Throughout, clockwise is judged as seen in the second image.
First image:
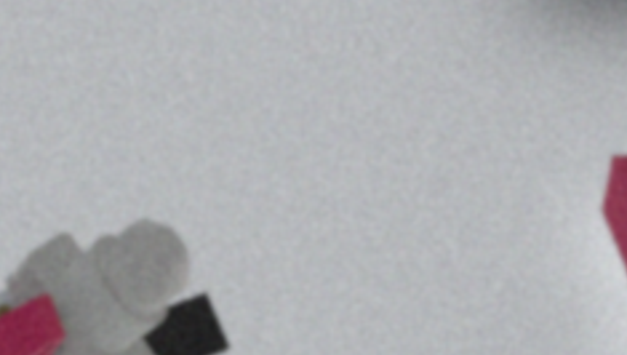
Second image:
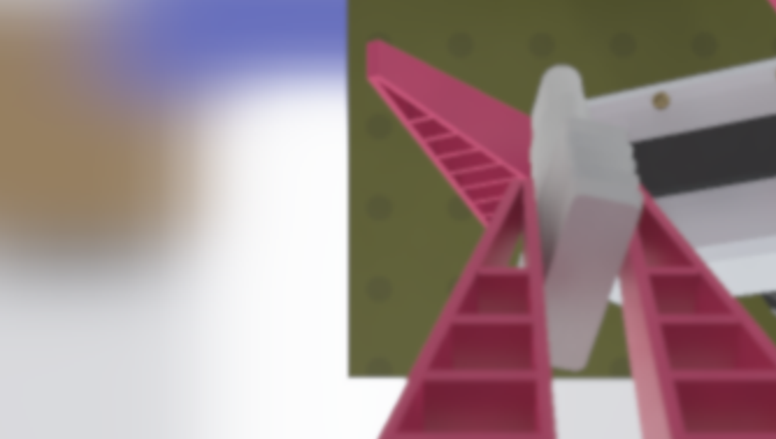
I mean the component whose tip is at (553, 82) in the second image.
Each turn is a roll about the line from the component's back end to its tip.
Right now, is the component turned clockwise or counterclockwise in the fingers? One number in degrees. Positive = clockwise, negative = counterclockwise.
13
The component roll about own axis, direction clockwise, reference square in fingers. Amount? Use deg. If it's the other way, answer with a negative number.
13
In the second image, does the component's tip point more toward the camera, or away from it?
Away
